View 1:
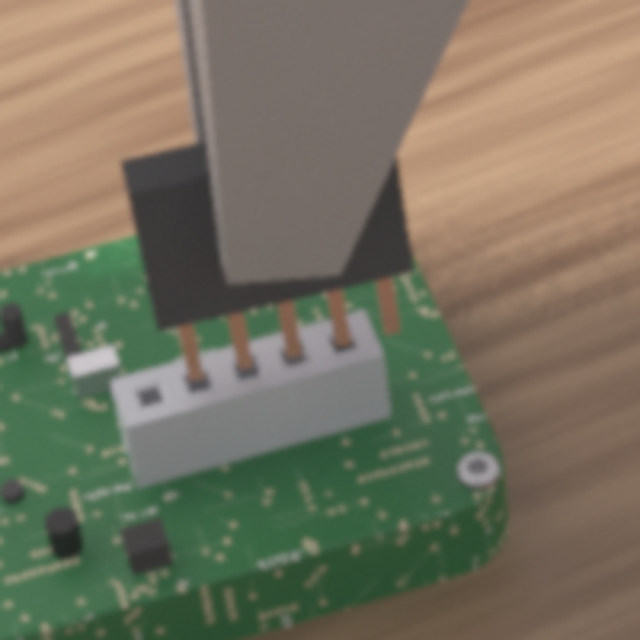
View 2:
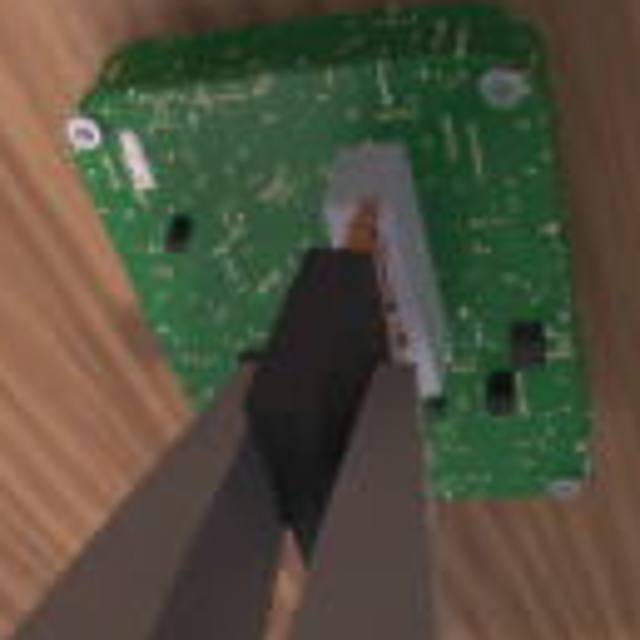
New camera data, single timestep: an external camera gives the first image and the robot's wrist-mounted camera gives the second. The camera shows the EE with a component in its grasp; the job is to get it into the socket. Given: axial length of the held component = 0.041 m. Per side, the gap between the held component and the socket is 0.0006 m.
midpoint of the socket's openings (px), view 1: [246, 367]
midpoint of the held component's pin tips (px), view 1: [293, 352]
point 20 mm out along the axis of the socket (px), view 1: [232, 280]
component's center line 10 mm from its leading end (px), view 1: [285, 303]
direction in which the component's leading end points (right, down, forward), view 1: [0.15, 0.83, 0.54]
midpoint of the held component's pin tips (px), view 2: [386, 285]
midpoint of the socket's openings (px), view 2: [385, 307]
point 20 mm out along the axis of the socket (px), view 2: [368, 404]
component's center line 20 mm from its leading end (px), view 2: [351, 385]
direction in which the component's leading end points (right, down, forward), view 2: [0.13, -0.73, 0.67]
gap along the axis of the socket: 2.8 mm
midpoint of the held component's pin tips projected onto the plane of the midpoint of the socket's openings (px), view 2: [388, 272]
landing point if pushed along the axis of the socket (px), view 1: [295, 364]
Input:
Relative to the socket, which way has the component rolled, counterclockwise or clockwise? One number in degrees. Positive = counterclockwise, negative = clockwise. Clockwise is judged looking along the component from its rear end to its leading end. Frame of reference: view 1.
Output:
-4
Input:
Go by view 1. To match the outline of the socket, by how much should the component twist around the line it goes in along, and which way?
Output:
Anticlockwise, 4°.
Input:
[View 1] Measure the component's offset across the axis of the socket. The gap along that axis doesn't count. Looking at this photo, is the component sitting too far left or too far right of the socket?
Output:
It's sitting too far right.
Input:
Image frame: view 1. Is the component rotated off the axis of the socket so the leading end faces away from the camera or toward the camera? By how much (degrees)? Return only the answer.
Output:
toward, 7°
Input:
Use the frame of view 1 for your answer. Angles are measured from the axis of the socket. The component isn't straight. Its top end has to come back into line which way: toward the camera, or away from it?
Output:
toward
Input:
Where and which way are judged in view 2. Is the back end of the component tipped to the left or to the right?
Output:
left
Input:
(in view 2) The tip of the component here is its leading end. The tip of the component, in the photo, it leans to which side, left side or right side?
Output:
right
